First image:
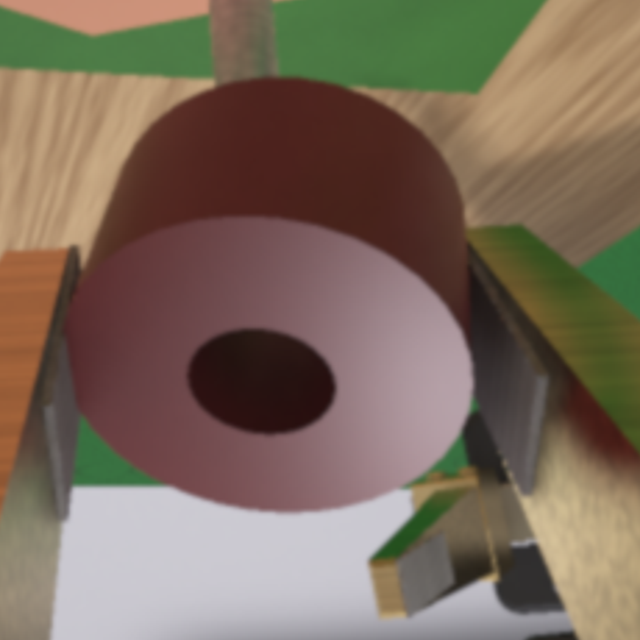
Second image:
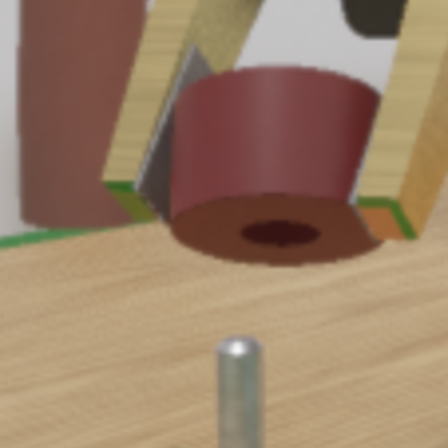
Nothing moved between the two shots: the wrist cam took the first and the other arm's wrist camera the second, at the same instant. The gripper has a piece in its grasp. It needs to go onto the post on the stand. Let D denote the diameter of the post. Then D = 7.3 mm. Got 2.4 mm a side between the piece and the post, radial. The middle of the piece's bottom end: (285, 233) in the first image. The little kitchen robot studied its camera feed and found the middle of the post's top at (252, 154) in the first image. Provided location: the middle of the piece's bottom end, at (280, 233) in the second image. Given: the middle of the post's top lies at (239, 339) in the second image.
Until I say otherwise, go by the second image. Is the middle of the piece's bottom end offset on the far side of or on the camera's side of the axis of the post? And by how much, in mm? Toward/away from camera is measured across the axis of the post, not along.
7.8 mm to the far side
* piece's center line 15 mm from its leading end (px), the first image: (268, 339)
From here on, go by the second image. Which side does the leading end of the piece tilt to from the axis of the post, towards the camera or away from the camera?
towards
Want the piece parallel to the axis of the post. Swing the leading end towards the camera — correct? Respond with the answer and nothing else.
no
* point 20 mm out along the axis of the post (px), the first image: (266, 326)
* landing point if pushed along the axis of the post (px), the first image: (274, 103)
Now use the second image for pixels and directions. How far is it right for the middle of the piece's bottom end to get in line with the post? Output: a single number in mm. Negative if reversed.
-6.3
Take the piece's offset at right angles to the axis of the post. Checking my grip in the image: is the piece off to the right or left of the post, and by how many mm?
Right, 6.3 mm
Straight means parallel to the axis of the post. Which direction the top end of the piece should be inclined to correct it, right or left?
It should be inclined to the left.
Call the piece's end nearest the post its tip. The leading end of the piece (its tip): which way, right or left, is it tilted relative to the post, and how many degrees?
Left, 2.3°
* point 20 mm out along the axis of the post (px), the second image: (236, 206)
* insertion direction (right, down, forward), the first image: [-0.05, -0.94, 0.34]
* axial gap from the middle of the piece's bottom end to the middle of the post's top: 14.3 mm
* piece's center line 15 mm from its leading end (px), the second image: (281, 142)
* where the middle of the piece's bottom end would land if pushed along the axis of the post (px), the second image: (281, 325)
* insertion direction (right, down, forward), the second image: [0.03, 0.98, 0.21]
